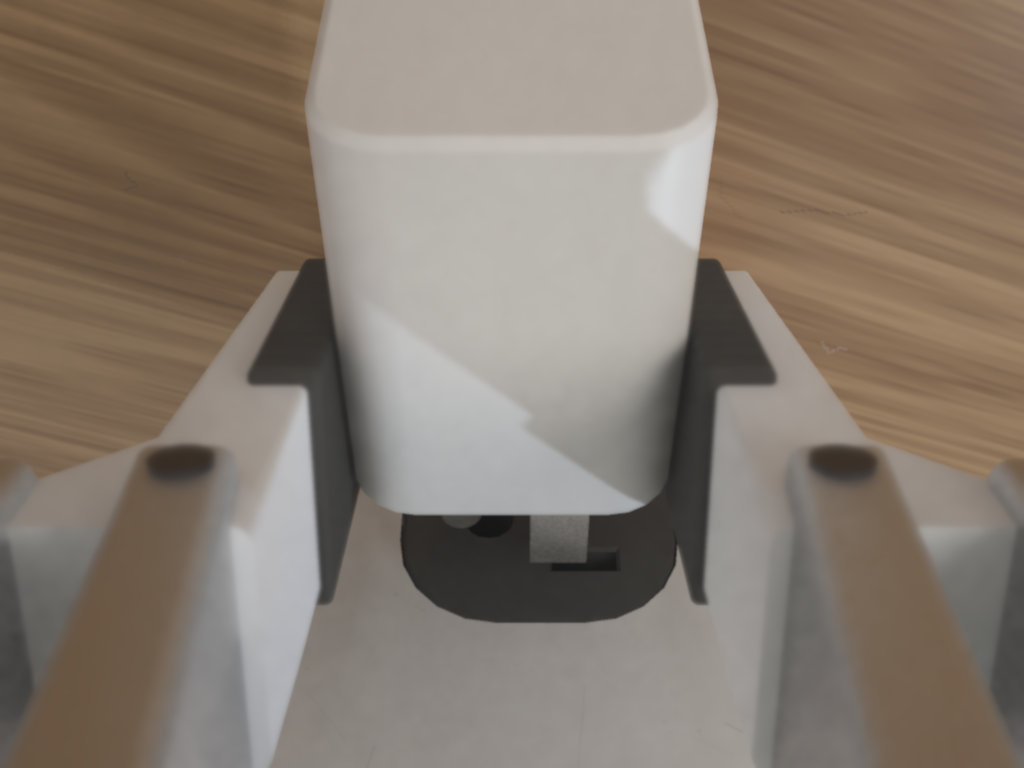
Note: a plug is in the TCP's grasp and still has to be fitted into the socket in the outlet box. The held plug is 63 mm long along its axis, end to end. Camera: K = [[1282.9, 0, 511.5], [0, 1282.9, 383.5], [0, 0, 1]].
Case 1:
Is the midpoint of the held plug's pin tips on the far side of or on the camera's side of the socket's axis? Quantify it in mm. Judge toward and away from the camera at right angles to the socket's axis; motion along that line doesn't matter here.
1.5 mm to the camera's side

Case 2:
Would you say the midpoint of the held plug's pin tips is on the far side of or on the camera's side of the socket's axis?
Camera's side

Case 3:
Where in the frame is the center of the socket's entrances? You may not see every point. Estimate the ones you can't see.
[538, 515]

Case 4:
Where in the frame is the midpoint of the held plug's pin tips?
[512, 514]

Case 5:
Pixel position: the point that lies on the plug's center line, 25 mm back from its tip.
[512, 363]

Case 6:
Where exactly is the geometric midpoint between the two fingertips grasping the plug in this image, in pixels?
[511, 358]

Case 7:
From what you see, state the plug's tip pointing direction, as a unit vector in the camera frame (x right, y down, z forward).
[0.00, 0.69, 0.72]

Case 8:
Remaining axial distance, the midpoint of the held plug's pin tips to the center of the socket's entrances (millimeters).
2.0 mm

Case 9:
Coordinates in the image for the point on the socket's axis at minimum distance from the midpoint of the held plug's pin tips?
[538, 504]
